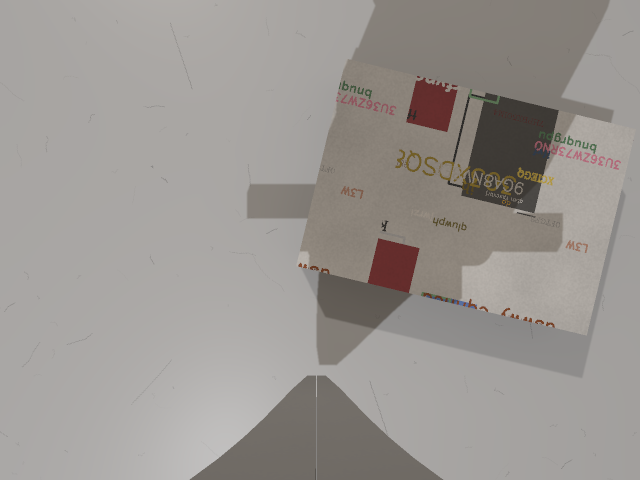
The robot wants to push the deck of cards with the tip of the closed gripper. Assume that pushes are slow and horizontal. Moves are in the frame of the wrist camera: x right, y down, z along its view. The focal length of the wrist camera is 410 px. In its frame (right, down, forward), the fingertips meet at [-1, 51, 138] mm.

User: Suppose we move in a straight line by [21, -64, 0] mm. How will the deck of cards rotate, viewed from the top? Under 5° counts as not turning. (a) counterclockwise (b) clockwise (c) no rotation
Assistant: b

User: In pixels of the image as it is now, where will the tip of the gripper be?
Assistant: [379, 201]

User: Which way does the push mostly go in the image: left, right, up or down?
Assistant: up

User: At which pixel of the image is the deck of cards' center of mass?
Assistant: [456, 200]

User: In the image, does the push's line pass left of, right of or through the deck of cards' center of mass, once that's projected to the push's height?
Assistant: Left of it
